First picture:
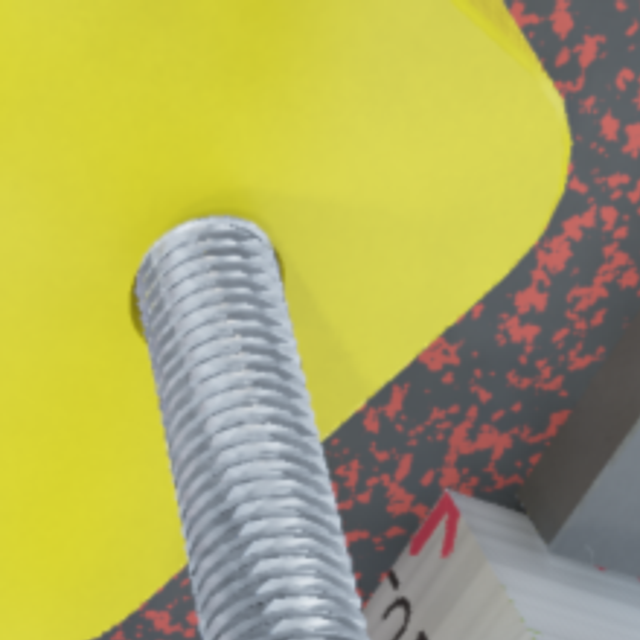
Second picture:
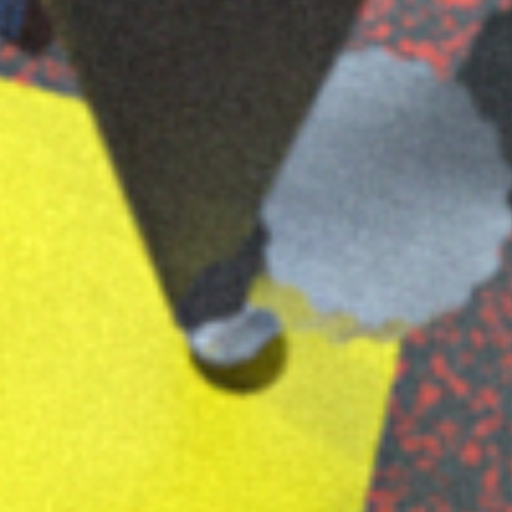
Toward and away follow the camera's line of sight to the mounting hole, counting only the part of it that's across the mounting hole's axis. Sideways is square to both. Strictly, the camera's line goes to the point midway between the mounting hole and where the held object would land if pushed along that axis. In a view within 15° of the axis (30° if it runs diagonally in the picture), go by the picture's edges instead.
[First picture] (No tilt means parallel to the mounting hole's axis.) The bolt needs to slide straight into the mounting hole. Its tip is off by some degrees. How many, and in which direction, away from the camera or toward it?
11 degrees, toward the camera.
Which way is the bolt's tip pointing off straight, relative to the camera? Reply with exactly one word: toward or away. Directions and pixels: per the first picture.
toward
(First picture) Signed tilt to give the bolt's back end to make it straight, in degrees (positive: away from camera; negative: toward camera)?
-11°
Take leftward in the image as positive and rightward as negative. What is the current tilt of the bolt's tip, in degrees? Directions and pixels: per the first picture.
-3°
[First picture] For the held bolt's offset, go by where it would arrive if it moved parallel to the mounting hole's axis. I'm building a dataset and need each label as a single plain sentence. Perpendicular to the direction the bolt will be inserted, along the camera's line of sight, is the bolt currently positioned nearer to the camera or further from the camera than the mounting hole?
It is positioned nearer to the camera.
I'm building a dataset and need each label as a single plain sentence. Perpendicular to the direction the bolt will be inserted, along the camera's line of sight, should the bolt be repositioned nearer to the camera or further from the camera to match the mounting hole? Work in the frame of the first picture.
It should be repositioned further from the camera.
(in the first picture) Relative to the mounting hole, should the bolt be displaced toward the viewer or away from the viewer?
Away from the viewer
